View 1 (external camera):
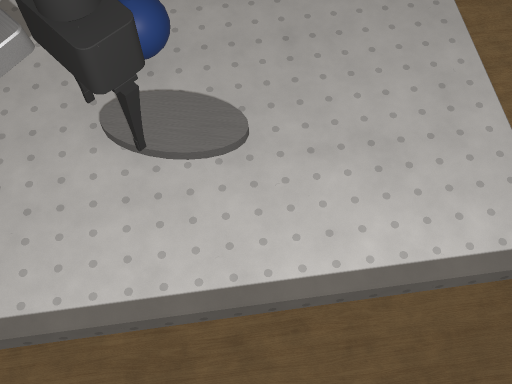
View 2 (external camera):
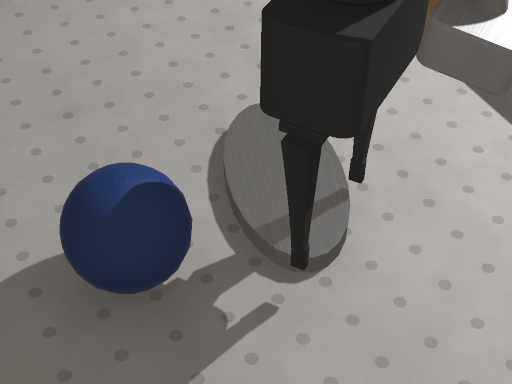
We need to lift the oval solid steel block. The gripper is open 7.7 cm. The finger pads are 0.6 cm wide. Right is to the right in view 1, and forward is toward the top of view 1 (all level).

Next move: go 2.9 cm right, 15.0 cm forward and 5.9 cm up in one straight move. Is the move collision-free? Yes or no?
No
